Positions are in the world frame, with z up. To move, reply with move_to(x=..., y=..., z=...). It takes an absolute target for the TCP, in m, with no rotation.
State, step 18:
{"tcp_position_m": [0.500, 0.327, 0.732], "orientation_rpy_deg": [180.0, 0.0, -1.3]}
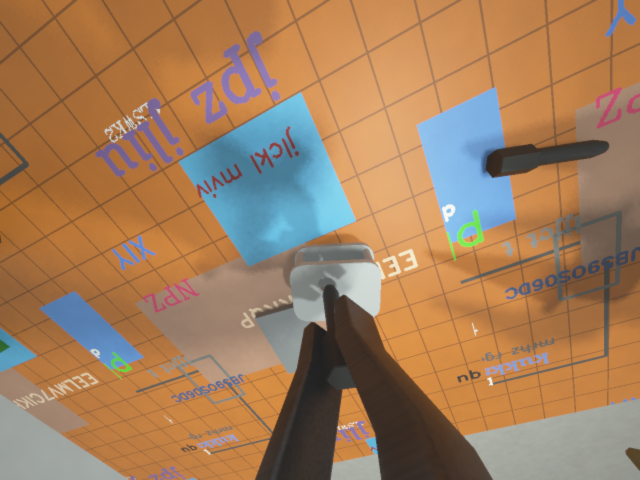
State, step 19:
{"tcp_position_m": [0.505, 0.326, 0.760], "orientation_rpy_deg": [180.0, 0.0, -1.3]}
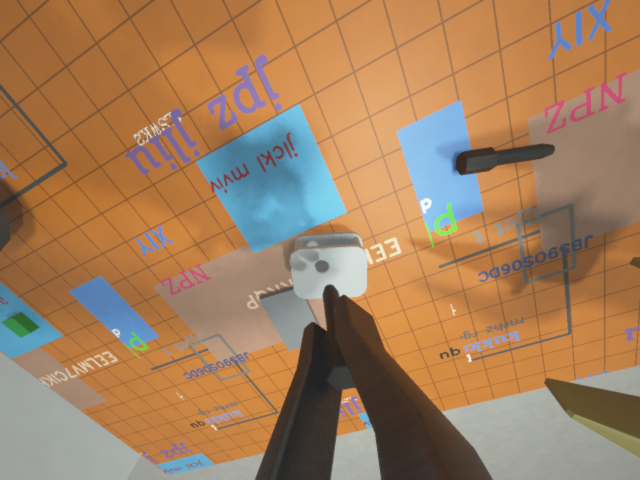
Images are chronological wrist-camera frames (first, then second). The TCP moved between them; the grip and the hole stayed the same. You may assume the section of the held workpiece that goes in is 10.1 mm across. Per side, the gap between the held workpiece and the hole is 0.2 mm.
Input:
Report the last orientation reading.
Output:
[180.0, 0.0, -1.3]
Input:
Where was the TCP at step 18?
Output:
[0.500, 0.327, 0.732]
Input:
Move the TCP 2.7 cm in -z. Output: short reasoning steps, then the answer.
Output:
Now at [0.505, 0.326, 0.760]
Move by [0.000, 0.000, -0.027]
x: 0.505 + 0.000 = 0.505
y: 0.326 + 0.000 = 0.326
z: 0.760 - 0.027 = 0.733
So: move_to(x=0.505, y=0.326, z=0.733)
